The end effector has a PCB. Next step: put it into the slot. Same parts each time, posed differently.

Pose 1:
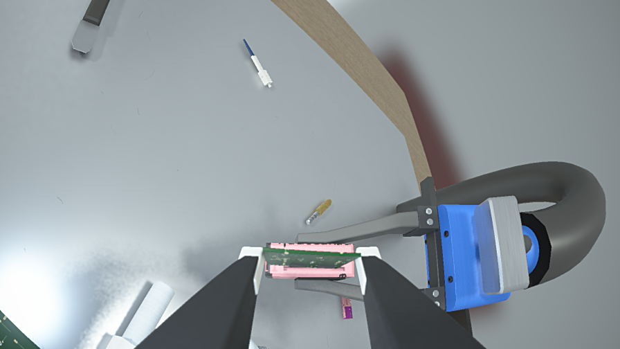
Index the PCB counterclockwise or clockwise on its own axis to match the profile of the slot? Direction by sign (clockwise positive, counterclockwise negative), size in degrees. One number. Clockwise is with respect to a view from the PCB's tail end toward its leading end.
-2.6
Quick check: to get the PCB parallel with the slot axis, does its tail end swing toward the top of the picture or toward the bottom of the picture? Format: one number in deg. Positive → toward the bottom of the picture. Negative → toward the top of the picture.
0.4
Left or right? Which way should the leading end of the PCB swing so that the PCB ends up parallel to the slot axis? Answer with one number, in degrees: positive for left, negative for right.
-0.4
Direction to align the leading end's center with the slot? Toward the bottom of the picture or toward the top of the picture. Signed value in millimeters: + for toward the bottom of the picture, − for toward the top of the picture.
0
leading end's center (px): (302,265)
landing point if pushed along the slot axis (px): (299,269)

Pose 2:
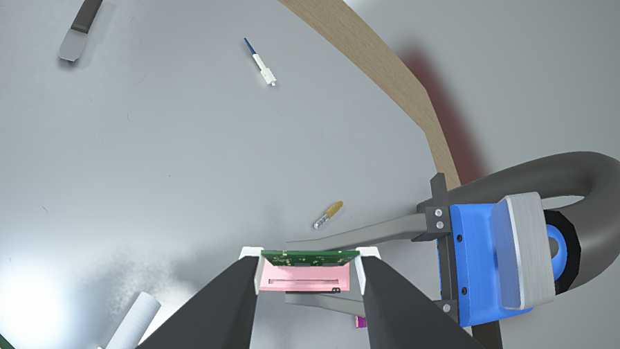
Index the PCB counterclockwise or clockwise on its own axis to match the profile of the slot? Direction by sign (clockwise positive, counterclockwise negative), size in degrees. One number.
0.0
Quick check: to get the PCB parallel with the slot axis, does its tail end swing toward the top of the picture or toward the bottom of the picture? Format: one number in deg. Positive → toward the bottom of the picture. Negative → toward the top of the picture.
-0.4
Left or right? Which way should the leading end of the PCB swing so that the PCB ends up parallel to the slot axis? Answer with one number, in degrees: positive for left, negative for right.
-1.1
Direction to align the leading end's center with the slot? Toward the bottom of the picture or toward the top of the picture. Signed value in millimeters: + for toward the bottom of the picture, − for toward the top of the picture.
9
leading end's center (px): (308,265)
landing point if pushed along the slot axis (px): (308,265)

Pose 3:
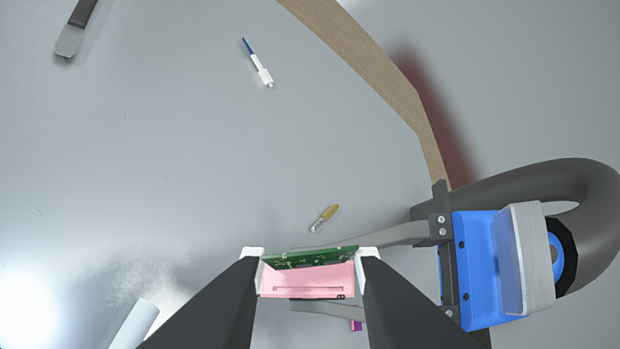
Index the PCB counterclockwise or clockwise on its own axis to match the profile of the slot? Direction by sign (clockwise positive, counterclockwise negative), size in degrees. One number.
6.5
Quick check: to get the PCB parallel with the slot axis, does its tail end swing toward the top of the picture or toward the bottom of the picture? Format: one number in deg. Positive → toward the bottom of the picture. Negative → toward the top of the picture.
0.1
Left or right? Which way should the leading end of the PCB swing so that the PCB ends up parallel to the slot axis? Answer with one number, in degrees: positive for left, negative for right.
2.4
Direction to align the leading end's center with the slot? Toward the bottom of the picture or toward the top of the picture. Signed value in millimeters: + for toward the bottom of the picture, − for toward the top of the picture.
13
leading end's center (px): (310,265)
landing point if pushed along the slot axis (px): (309,266)
